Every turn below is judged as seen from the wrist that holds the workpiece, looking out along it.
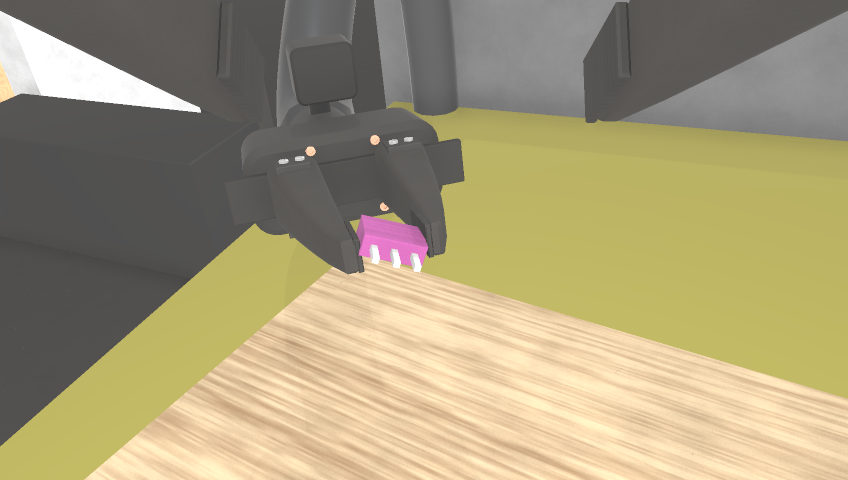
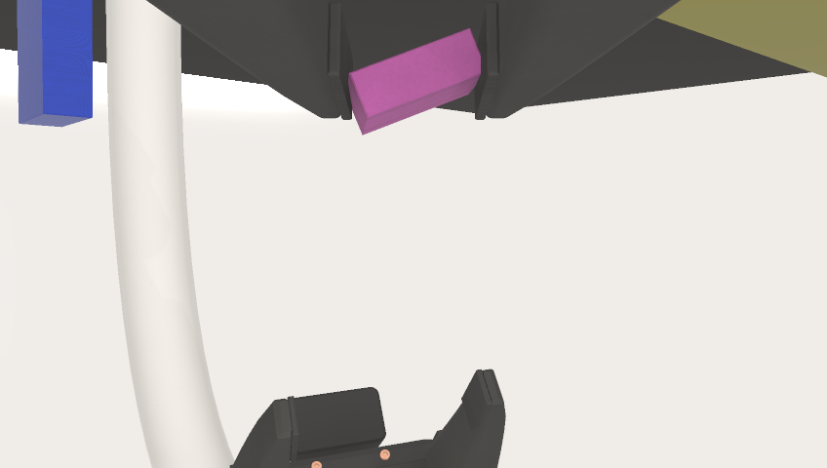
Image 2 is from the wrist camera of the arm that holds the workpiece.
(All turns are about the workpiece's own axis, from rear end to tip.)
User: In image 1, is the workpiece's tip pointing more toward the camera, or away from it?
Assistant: Toward
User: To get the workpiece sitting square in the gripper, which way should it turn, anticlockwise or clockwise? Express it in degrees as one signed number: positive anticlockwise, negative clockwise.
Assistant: -22
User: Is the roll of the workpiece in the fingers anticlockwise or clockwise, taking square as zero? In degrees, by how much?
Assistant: Anticlockwise, 22°
